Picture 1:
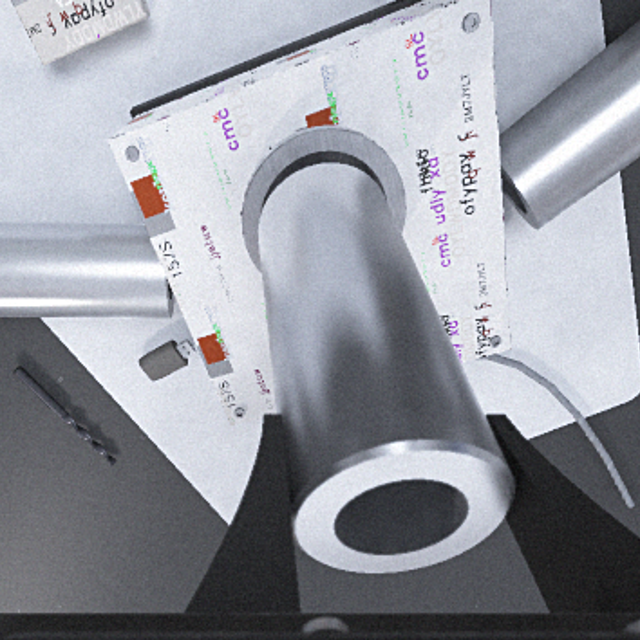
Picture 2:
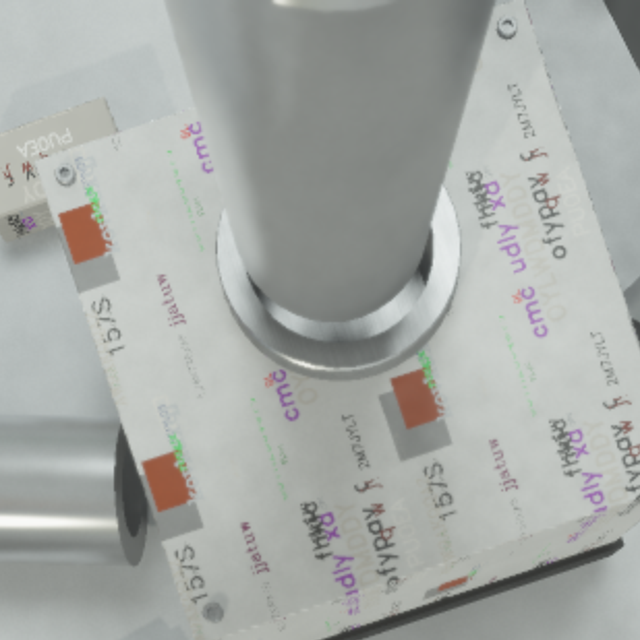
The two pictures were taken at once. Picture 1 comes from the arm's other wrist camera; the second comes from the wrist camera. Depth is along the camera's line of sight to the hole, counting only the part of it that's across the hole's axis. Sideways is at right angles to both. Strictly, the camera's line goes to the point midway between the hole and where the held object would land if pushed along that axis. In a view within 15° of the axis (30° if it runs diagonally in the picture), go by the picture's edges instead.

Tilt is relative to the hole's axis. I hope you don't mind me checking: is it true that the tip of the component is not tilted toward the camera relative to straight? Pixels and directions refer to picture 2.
Yes
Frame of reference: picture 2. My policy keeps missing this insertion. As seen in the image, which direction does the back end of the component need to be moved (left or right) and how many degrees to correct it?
Left, 1.5 degrees
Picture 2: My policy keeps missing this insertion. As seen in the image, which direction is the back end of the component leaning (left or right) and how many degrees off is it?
Right, 1.5 degrees
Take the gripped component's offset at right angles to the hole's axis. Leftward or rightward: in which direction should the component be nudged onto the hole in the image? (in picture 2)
Rightward
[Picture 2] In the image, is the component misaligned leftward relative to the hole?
Yes
